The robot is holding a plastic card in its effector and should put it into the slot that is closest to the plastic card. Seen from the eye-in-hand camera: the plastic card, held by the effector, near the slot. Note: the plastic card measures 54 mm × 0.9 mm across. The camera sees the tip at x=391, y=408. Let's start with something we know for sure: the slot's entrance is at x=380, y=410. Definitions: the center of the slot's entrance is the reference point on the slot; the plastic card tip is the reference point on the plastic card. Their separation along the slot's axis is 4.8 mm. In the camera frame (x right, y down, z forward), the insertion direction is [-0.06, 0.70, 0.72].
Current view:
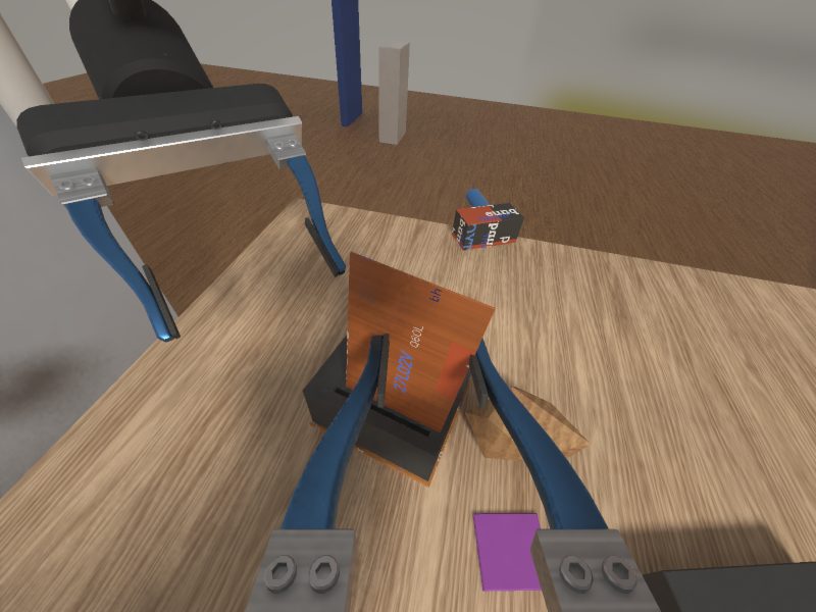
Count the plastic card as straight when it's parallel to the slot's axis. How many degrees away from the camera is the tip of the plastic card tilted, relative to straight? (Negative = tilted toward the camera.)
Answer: -2°

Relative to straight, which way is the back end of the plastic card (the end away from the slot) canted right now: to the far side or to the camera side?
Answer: Far side

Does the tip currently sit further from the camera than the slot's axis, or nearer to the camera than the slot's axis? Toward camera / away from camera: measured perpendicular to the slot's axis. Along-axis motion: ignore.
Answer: Nearer

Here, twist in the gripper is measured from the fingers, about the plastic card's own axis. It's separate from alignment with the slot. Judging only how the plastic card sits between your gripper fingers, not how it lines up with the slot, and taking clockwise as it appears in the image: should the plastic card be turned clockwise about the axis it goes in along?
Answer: No

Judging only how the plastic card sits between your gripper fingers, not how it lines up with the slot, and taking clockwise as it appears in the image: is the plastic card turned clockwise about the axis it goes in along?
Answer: Yes

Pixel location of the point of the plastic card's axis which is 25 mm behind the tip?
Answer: x=397, y=380

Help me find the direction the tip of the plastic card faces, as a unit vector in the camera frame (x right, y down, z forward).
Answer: [-0.14, 0.72, 0.68]

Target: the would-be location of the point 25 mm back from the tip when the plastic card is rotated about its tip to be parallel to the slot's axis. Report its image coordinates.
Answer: x=393, y=382

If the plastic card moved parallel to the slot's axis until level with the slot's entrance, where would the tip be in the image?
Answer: x=391, y=412
